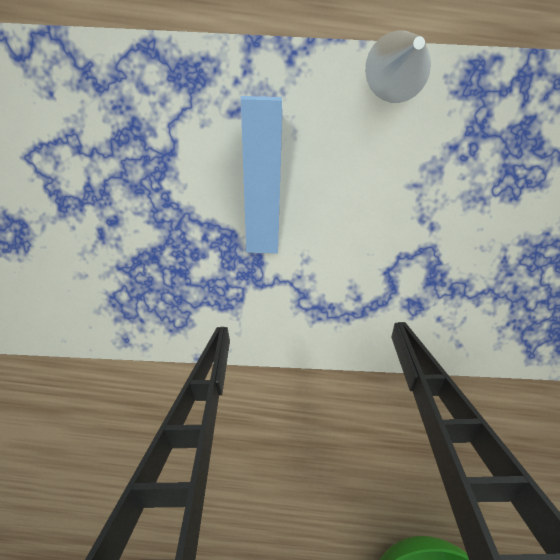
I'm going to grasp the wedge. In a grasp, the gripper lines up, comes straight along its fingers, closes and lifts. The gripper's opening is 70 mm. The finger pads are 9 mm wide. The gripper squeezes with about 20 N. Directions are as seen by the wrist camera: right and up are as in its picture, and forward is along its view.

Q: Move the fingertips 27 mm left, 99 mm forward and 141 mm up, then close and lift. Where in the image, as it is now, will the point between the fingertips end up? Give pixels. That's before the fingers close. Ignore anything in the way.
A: [260, 113]

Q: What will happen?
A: It's held firmly, and lifts cleanly.

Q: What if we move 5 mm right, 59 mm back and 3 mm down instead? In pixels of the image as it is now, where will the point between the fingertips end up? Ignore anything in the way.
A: [348, 377]

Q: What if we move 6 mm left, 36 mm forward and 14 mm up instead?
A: [293, 295]

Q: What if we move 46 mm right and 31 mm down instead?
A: [418, 404]

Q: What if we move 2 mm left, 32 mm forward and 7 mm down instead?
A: [300, 336]

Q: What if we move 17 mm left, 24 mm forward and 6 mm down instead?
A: [272, 336]

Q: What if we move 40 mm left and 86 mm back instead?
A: [129, 402]

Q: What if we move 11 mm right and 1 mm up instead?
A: [336, 329]

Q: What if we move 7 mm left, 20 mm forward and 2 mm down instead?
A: [293, 328]
